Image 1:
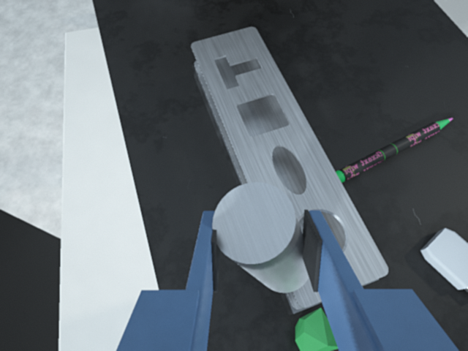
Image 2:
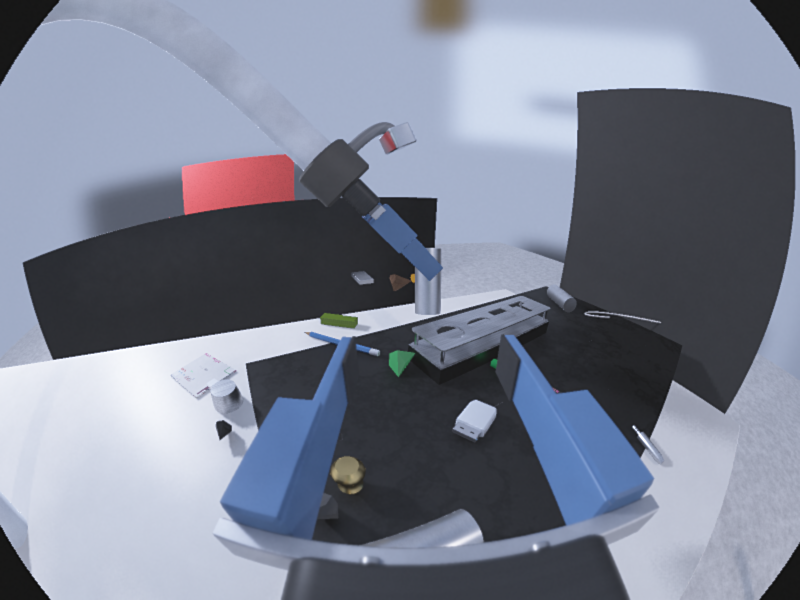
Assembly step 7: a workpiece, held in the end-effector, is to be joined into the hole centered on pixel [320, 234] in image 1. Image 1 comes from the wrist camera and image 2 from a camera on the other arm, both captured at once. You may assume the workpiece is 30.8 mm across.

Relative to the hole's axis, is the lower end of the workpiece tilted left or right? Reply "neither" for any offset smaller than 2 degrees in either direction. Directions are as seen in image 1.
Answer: right

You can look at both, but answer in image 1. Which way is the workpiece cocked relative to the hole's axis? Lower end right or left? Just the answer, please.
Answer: right

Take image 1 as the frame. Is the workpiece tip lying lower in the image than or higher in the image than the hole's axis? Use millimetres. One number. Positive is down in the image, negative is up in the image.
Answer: 20.2

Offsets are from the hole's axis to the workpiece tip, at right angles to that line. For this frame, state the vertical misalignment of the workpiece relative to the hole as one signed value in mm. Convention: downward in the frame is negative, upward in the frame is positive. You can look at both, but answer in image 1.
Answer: -20.2 mm

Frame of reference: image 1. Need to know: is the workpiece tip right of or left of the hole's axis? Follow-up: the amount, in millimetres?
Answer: left, 26.2 mm

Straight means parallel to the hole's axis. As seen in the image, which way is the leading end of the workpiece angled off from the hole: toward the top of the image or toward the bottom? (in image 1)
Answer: bottom

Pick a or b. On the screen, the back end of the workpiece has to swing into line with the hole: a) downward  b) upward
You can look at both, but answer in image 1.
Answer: a

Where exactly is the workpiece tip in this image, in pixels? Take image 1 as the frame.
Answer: (283, 263)

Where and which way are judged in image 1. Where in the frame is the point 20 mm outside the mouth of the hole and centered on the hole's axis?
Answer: (328, 225)

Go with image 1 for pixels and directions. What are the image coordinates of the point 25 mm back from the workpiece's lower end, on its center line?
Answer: (276, 253)

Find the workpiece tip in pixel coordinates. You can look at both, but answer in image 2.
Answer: (427, 312)

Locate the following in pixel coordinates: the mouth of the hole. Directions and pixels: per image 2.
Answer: (450, 331)

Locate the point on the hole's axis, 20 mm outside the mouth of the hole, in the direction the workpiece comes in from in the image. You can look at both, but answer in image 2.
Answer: (452, 315)

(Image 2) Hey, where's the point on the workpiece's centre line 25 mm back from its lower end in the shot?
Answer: (428, 291)

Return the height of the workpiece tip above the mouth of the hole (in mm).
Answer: 13.0 mm

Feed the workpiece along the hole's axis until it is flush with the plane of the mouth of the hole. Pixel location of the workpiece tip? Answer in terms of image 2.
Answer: (427, 322)

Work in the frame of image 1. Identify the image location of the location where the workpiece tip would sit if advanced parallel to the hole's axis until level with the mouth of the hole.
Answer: (280, 267)
